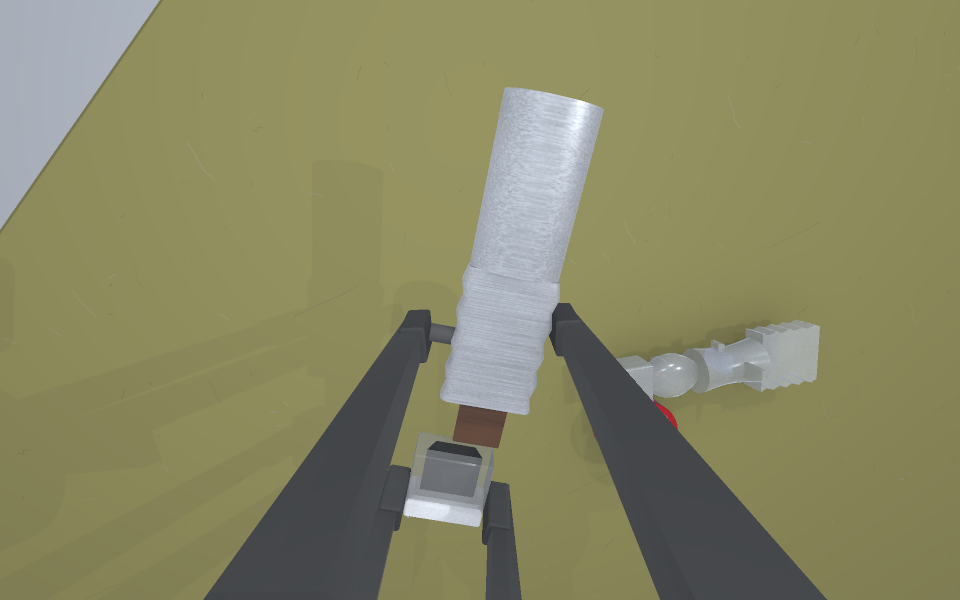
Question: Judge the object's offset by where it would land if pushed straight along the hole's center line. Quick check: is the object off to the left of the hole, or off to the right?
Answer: It's off to the right.
